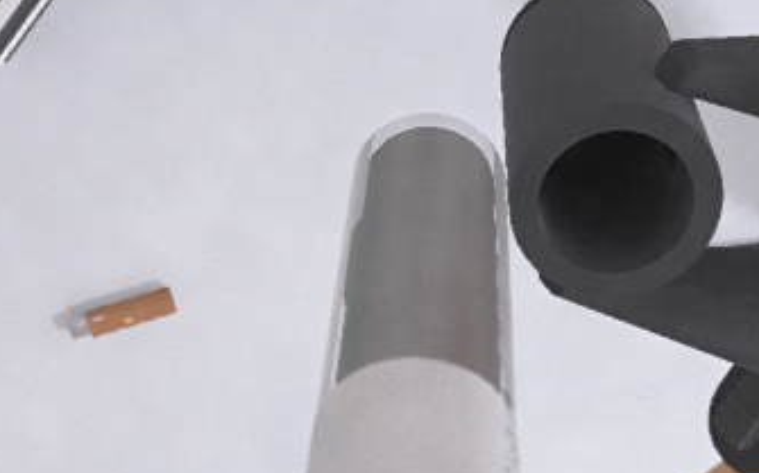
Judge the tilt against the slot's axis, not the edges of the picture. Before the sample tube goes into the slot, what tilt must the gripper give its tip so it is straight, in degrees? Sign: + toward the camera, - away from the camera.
-2°

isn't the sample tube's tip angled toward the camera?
yes

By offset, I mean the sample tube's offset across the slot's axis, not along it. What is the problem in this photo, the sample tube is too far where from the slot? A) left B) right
A

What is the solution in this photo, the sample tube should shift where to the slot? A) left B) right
B

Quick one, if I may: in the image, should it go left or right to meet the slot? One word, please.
right

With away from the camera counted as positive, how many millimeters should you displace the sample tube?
10 mm

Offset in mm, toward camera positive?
10 mm

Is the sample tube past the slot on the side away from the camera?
No
